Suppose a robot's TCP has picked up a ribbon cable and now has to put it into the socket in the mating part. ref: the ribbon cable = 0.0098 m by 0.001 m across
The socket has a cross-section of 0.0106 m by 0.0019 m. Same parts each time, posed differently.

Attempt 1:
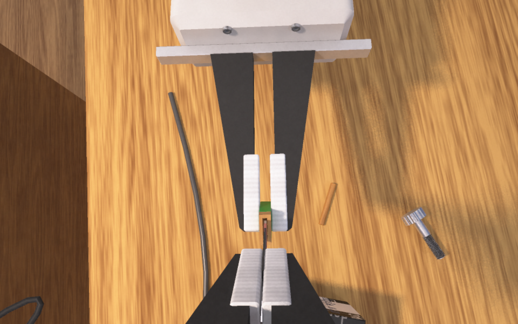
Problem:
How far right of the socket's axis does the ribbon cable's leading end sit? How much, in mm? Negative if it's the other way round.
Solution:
0.2

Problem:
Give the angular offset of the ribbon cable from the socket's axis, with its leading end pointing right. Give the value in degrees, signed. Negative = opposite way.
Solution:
0

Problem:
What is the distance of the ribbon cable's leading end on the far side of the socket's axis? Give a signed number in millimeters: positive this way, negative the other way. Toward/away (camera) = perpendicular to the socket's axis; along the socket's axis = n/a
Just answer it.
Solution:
0.0

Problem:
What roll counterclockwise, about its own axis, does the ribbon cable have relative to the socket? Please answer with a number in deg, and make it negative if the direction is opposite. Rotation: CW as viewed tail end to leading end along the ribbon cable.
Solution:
0
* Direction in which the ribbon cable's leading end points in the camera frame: [0.04, -0.15, 0.99]

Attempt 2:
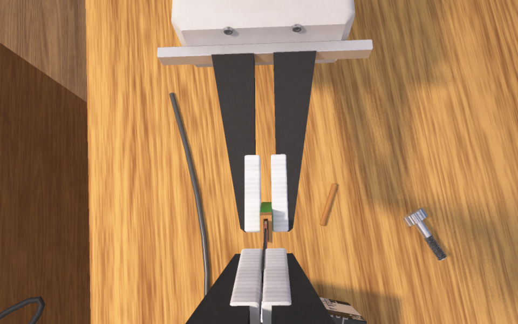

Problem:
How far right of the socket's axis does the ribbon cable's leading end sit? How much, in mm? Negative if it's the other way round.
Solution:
0.0

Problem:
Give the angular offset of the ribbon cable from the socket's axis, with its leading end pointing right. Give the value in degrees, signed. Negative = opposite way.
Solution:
0

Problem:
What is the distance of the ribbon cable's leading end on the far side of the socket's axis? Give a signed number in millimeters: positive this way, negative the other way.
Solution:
0.0

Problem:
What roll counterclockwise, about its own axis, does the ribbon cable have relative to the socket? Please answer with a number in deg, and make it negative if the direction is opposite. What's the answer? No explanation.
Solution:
0
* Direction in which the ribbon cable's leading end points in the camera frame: [0.04, -0.14, 0.99]

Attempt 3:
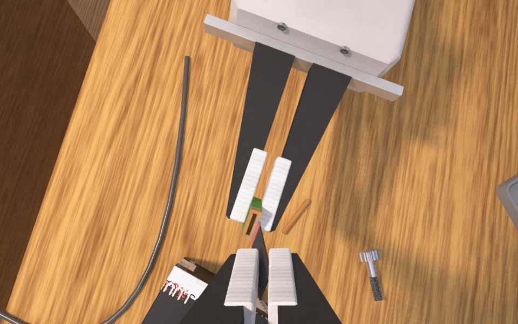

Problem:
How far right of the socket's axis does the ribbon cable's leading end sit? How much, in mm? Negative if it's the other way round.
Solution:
1.4

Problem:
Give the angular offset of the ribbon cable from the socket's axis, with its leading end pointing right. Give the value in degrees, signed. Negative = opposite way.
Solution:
-4

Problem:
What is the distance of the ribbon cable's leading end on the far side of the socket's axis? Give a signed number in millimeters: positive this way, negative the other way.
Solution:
-0.7

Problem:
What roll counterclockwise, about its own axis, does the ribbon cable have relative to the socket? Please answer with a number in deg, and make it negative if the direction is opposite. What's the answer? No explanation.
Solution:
0
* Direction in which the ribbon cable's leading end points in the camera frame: [-0.08, -0.19, 0.98]

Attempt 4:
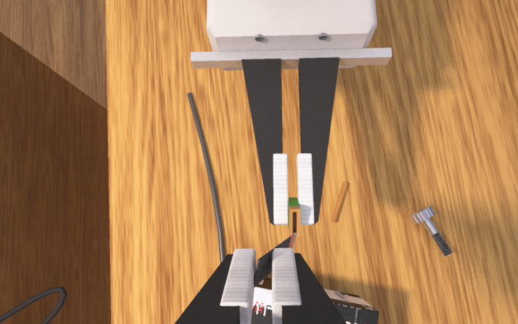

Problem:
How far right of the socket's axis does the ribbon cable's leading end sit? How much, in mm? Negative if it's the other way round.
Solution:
-2.4

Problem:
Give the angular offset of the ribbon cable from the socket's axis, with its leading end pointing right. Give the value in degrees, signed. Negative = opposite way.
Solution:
15

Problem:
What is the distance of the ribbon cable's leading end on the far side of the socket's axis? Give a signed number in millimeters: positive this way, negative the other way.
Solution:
2.9

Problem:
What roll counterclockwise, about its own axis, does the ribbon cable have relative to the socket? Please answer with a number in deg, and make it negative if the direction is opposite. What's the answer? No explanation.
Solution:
-14
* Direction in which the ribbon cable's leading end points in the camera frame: [0.33, 0.01, 0.94]

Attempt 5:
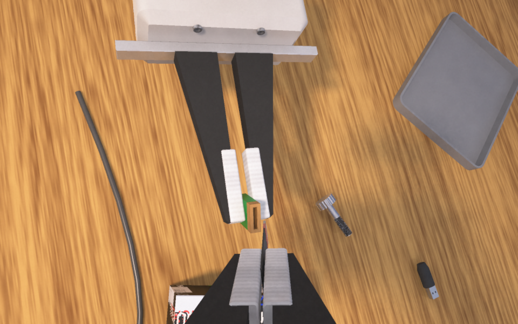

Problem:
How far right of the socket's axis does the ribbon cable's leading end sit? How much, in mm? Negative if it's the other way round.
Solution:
0.0

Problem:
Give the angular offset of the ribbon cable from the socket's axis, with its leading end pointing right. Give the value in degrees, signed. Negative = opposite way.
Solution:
22

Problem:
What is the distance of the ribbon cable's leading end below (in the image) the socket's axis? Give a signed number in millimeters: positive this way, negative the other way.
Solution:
1.9

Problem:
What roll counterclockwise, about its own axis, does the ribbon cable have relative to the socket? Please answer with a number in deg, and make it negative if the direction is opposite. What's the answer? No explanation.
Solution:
6
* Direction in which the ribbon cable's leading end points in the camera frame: [0.04, -0.15, 0.99]

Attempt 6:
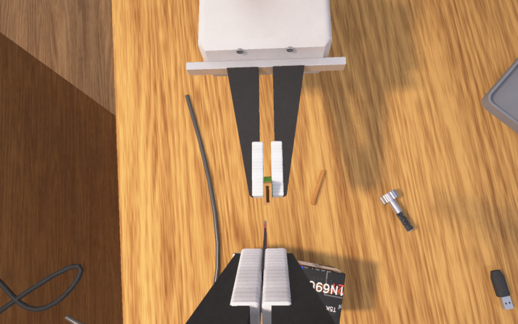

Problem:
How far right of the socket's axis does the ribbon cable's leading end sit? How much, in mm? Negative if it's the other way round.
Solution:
0.0

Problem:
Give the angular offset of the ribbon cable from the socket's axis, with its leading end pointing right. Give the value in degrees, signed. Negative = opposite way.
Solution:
0

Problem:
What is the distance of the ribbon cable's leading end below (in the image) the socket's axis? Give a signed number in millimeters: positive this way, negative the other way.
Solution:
0.0

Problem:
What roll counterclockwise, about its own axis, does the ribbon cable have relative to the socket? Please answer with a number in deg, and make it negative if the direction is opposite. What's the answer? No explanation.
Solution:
0
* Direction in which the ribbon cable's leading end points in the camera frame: [0.04, -0.15, 0.99]

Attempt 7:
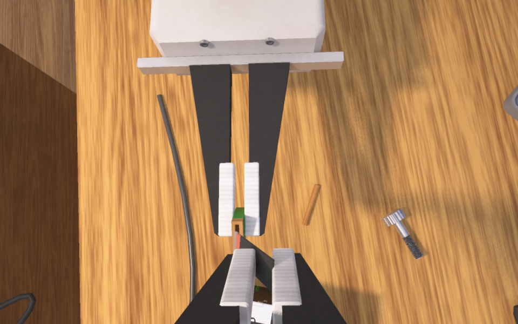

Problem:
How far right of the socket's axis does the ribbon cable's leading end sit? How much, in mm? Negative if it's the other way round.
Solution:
-0.4

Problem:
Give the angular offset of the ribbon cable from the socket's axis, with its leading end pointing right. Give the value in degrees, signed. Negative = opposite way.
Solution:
-17

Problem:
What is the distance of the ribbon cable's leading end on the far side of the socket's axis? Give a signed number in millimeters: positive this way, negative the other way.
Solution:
-1.4

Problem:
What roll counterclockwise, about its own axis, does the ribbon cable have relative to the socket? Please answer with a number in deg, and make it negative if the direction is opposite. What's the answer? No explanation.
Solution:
-6
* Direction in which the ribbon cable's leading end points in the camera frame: [-0.30, 0.00, 0.95]

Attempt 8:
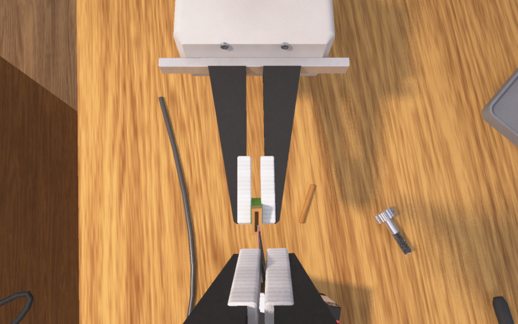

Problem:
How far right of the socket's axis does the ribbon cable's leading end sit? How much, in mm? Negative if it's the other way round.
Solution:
0.4

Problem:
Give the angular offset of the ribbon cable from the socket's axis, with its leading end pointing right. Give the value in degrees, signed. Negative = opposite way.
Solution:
-1

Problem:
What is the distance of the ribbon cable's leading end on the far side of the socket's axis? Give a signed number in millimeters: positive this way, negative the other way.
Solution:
-1.4

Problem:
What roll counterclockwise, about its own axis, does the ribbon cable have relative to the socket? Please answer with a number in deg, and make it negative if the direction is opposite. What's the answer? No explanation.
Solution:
1
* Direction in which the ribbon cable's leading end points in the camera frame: [-0.04, -0.08, 1.00]
